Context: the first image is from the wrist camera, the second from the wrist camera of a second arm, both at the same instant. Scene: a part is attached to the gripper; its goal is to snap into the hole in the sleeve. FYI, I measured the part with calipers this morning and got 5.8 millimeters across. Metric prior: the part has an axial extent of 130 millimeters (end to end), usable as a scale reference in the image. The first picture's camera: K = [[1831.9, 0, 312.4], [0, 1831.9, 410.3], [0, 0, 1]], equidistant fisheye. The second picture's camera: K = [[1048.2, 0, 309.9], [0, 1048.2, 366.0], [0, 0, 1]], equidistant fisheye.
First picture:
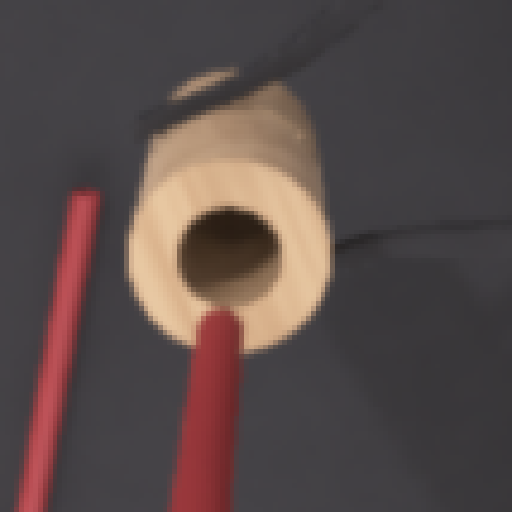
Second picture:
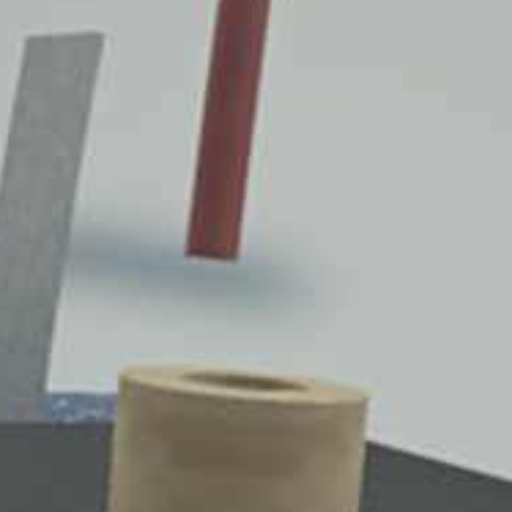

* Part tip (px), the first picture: (220, 330)
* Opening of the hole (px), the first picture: (229, 257)
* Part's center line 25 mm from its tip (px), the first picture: (212, 402)
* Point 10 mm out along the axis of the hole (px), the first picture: (228, 281)
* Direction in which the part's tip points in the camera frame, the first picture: [-0.01, -0.36, 0.93]
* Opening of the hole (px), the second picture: (244, 382)
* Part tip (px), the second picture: (210, 259)
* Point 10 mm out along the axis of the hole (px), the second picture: (253, 286)
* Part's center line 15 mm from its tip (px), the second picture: (228, 120)
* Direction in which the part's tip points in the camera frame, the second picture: [-0.12, 0.99, 0.08]
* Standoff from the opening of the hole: 12.3 mm
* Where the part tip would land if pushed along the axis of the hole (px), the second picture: (200, 374)
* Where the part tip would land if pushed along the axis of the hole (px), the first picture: (222, 298)
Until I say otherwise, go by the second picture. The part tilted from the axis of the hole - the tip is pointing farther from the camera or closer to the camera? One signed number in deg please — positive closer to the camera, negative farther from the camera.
1
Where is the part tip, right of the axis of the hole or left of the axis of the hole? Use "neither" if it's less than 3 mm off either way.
Left
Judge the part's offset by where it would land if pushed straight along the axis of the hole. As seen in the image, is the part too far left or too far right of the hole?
Too far left
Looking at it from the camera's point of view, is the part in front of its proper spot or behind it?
behind
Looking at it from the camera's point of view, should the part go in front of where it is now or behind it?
front
